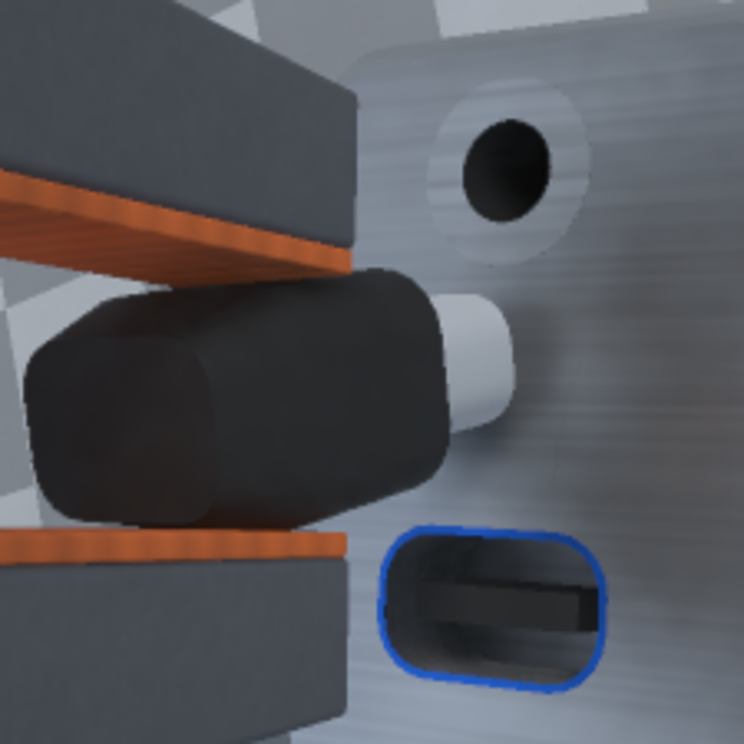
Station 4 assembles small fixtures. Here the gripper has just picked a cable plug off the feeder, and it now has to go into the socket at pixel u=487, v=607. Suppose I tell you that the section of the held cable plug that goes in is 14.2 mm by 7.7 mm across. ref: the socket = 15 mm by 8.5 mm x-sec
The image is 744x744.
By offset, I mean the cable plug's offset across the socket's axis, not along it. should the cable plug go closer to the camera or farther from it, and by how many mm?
closer to the camera, 4.3 mm

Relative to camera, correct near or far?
Near

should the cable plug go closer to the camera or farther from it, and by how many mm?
closer to the camera, 4.3 mm

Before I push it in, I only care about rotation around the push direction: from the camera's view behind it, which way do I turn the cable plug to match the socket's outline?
Clockwise

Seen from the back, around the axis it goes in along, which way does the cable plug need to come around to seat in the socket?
Clockwise

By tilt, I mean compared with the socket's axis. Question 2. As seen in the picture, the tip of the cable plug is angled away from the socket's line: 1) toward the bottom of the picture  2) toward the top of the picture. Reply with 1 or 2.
2

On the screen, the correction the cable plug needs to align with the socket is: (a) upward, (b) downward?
(b) downward

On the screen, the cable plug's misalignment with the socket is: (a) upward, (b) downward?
(a) upward

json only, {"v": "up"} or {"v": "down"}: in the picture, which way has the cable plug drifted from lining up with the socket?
{"v": "up"}
